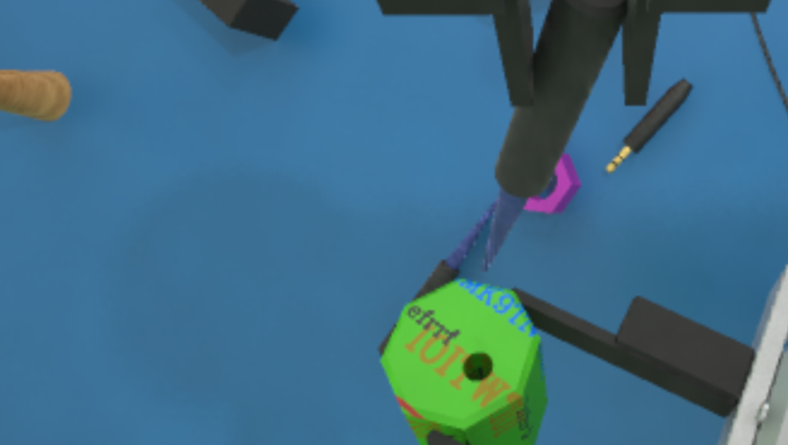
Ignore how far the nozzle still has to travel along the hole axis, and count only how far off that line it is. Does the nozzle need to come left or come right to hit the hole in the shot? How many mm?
Left, 6.4 mm

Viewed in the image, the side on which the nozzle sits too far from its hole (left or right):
Right

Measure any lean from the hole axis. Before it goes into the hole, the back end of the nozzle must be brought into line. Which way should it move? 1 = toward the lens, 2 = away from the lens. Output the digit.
2

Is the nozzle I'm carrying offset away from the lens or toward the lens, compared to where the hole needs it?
It's offset away from the lens.

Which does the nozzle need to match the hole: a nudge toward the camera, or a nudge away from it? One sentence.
It needs a nudge toward the camera.

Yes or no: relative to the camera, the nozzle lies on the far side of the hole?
Yes

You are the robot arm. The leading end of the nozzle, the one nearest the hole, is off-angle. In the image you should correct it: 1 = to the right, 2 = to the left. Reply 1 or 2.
1

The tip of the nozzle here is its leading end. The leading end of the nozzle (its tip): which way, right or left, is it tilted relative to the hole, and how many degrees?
Left, 13.3°
